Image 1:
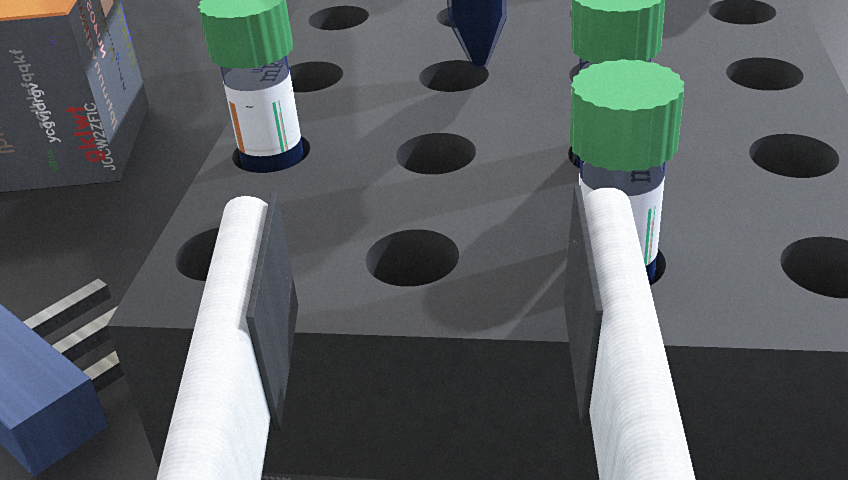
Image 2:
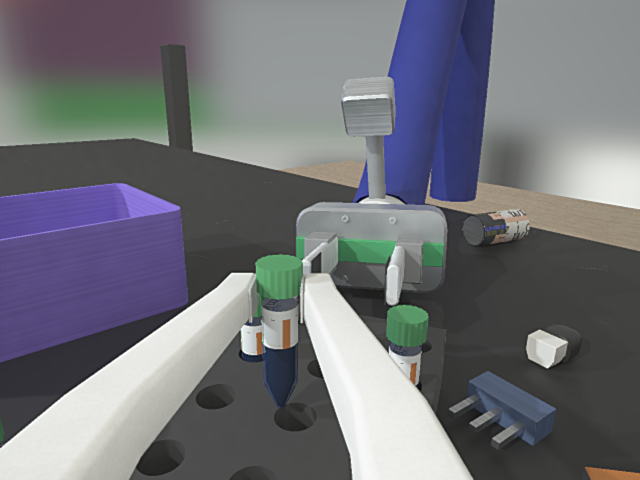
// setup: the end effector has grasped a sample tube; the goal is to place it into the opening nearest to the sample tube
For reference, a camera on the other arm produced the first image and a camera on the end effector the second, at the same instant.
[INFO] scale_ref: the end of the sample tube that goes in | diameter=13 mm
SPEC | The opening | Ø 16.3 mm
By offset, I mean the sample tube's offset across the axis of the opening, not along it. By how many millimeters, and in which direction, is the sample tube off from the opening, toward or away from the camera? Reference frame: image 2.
3.1 mm away from the camera
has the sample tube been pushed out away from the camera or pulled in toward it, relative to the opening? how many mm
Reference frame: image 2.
pushed out away from the camera, 3.1 mm
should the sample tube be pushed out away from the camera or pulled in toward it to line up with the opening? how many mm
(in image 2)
pulled in toward the camera, 3.1 mm
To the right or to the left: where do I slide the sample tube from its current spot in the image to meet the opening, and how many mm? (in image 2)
To the right, 5.4 mm
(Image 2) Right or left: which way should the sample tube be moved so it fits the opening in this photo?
right
